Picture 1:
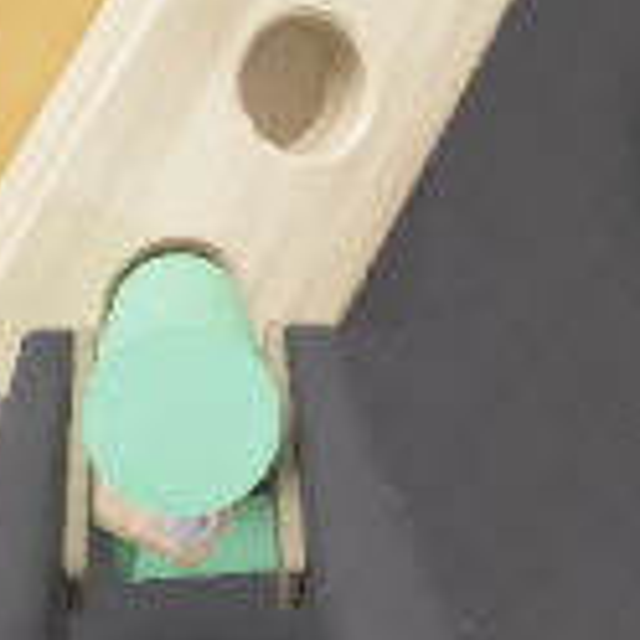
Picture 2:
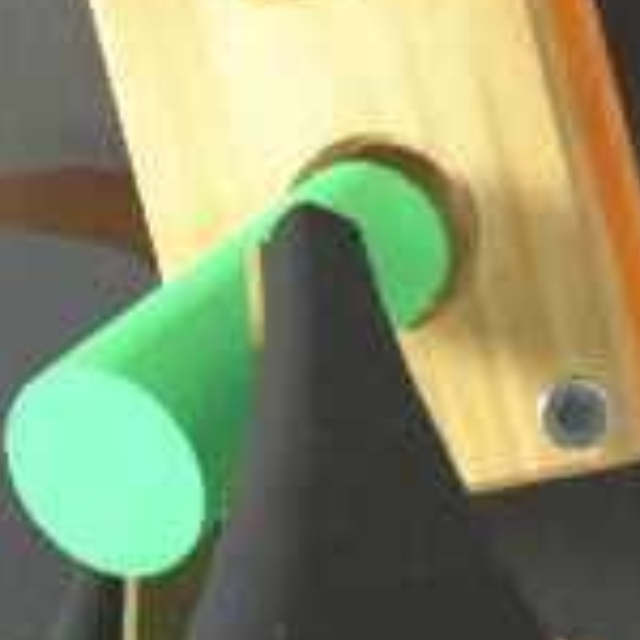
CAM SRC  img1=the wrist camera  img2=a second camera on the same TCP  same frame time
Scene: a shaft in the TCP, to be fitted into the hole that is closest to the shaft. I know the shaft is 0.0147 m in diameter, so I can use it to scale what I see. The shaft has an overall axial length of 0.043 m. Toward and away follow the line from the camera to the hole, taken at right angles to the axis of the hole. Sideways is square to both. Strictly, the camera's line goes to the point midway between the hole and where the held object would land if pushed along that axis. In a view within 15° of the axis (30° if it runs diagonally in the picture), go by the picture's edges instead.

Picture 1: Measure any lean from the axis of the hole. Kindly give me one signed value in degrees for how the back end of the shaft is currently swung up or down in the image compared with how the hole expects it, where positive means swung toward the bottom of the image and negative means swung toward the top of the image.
+9°
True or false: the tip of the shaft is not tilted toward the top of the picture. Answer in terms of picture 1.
False
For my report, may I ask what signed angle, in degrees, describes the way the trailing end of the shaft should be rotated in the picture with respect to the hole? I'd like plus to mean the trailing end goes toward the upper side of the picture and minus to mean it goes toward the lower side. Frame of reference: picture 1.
+9°
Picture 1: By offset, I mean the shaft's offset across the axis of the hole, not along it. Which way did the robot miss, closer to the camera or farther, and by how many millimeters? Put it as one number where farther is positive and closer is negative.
-0.7 mm
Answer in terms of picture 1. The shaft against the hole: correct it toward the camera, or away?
away
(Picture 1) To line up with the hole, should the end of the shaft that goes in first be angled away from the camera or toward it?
toward
